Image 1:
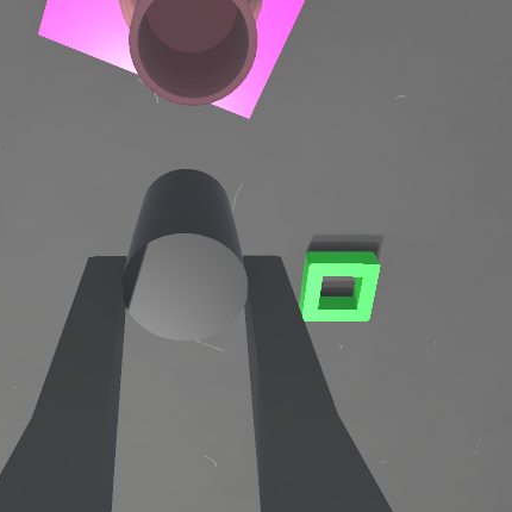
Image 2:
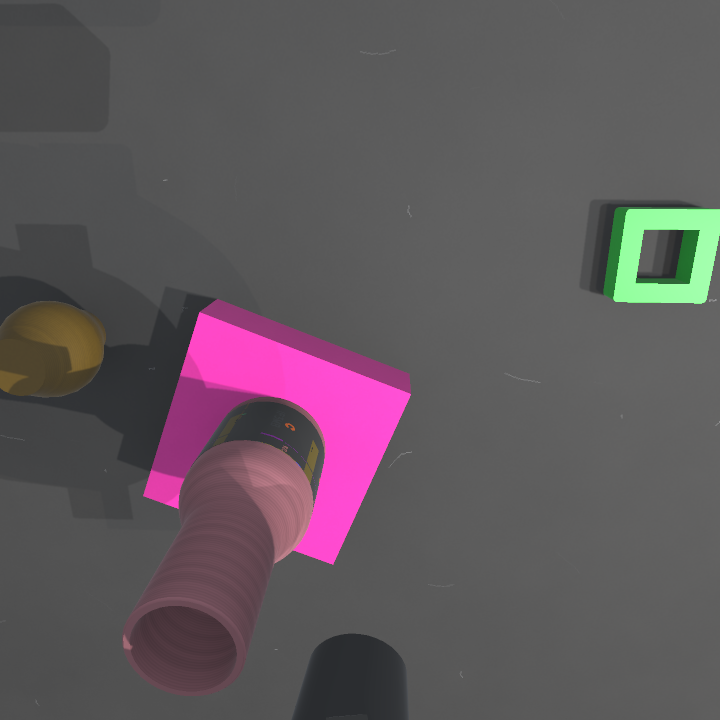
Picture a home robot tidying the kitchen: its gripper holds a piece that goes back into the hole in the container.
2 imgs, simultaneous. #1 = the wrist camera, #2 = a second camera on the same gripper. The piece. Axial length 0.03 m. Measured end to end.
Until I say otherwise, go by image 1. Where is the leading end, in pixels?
(186, 209)
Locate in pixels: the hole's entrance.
(193, 43)
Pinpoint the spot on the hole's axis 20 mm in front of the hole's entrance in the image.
(194, 78)
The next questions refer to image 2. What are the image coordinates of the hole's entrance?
(183, 649)
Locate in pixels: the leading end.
(357, 672)
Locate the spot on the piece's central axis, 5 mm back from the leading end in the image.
(354, 697)
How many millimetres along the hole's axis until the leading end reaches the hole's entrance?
2 mm
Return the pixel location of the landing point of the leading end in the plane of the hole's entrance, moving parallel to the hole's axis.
(358, 661)
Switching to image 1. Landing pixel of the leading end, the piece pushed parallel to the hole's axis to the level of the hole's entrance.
(186, 204)
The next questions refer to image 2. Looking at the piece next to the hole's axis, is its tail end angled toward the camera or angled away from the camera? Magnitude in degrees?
away, 1.3 deg
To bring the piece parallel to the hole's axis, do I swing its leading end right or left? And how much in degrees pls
left, 2.6 deg
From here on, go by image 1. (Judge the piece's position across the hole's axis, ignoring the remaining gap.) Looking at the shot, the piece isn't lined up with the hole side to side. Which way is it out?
Left
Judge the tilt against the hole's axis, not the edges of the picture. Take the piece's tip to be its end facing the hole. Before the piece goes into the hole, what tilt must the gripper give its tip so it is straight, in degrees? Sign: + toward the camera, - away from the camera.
+2.9°
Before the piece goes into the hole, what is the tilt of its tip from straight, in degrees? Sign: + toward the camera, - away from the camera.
-2.9°
